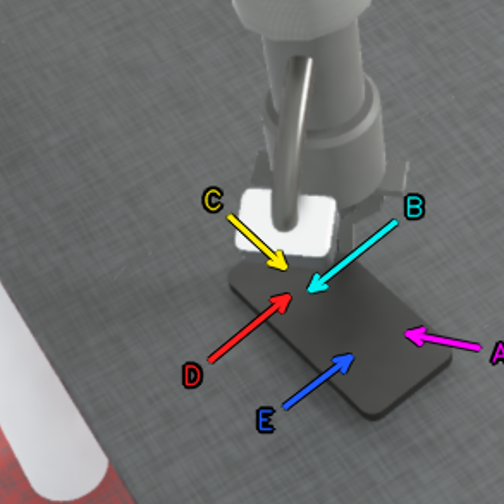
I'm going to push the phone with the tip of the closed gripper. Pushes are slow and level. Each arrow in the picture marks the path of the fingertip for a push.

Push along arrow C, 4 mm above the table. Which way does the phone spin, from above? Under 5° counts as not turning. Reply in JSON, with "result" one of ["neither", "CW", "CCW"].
{"result": "neither"}
